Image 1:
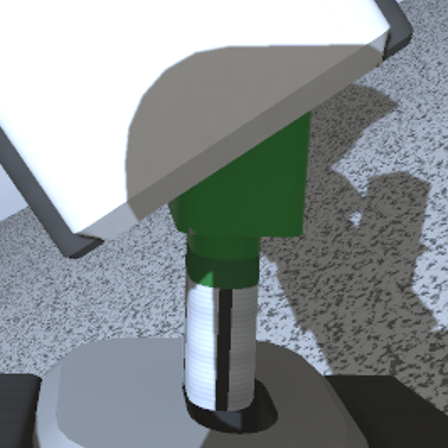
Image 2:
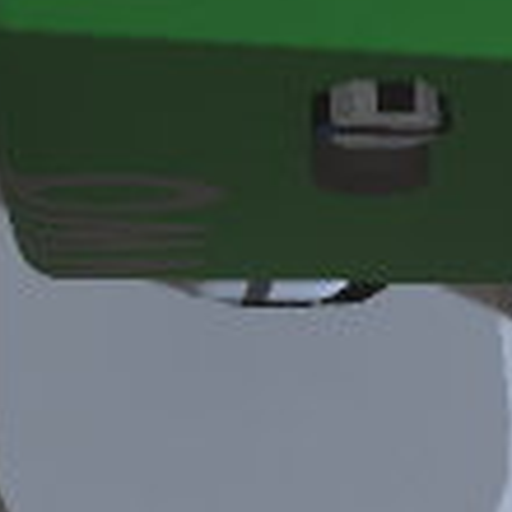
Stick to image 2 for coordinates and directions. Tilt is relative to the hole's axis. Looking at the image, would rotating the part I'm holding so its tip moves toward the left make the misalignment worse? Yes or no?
No

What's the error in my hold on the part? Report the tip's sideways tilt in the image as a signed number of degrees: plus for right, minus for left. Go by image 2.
2°

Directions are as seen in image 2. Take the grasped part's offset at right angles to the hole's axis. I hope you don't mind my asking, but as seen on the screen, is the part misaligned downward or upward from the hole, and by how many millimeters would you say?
Downward, 1 mm

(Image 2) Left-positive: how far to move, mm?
-1 mm

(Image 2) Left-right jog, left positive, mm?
-1 mm
